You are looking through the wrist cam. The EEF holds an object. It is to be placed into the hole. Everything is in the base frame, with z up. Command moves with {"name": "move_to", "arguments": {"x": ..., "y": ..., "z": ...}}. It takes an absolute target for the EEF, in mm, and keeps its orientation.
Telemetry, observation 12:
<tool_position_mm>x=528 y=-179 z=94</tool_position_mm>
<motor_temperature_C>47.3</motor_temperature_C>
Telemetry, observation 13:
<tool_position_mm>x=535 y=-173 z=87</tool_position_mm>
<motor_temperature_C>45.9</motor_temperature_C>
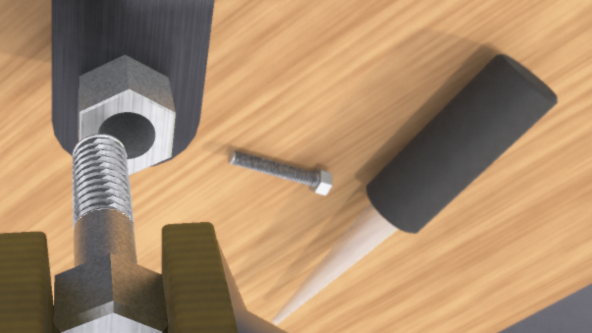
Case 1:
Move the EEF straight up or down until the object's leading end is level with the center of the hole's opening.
{"name": "move_to", "arguments": {"x": 535, "y": -173, "z": 82}}

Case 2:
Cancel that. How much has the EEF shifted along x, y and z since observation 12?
x=7 y=6 z=-7

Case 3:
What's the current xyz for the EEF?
x=535 y=-173 z=87
